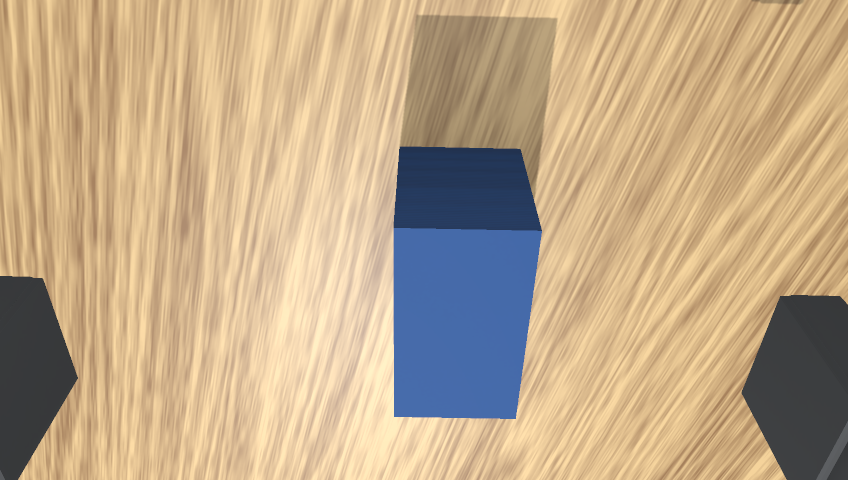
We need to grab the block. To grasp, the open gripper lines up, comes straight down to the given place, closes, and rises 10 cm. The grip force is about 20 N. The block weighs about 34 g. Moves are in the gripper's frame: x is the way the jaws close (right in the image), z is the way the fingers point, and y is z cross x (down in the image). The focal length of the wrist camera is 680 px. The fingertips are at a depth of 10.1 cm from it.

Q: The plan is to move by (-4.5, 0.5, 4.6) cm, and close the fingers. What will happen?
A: A finger hits the block on the way in.

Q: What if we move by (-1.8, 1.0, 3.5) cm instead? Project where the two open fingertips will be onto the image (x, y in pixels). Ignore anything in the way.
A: (63, 249) and (582, 262)

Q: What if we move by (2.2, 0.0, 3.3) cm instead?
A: (259, 217) and (804, 230)

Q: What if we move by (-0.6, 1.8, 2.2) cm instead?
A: (109, 322) and (651, 335)
